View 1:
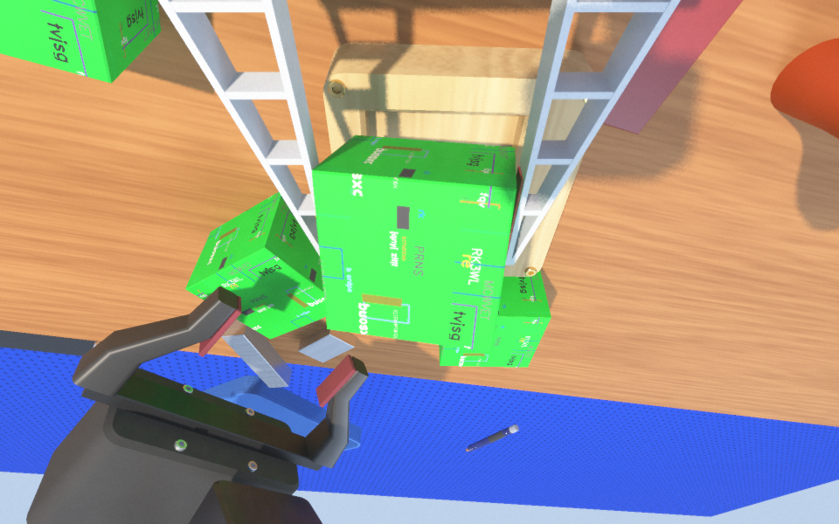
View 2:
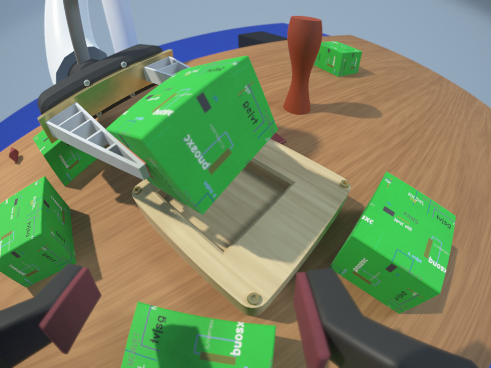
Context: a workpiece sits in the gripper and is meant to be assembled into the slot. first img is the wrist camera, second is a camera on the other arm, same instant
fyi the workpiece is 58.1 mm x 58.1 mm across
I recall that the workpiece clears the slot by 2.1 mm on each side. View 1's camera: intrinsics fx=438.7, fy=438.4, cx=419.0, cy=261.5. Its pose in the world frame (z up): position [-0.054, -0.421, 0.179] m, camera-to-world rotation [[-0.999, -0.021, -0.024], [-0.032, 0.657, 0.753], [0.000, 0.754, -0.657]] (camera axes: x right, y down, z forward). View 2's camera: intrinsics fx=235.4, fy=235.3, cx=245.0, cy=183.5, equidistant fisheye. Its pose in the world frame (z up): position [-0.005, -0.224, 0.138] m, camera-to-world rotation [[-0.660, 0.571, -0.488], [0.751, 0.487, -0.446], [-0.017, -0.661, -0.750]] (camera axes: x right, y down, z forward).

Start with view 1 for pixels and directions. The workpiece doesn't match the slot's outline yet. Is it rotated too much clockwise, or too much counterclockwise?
It's rotated too much counterclockwise.
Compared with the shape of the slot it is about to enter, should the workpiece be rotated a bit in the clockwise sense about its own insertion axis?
Yes
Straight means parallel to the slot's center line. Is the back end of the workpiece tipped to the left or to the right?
left
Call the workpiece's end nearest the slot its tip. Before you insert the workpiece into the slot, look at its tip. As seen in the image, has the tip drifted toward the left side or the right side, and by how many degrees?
The right side, 9 degrees
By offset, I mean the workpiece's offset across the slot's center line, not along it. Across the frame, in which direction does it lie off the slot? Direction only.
left
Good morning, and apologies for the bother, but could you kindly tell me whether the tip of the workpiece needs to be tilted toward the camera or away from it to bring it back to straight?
Toward
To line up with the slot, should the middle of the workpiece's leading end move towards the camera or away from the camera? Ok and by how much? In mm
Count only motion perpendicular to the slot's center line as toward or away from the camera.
3.9 mm away
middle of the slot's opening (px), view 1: (440, 180)
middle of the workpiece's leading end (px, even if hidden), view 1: (429, 214)
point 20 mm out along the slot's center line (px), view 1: (441, 211)
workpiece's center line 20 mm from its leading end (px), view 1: (421, 237)
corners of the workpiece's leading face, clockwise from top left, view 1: (357, 136), (513, 148), (494, 283), (362, 267)
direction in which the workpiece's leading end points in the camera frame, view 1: [0.18, -0.49, 0.85]
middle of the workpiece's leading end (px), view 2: (207, 157)
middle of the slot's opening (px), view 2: (222, 186)
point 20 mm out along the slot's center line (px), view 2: (219, 163)
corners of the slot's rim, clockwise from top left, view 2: (156, 190), (222, 142), (291, 182), (223, 250)
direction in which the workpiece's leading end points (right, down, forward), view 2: [0.37, 0.66, 0.65]
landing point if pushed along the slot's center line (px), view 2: (212, 188)
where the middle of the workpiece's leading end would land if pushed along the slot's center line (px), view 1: (428, 173)
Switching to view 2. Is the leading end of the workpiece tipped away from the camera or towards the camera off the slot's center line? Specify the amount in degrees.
8° towards
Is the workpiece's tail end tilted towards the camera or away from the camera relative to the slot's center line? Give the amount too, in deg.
8° away
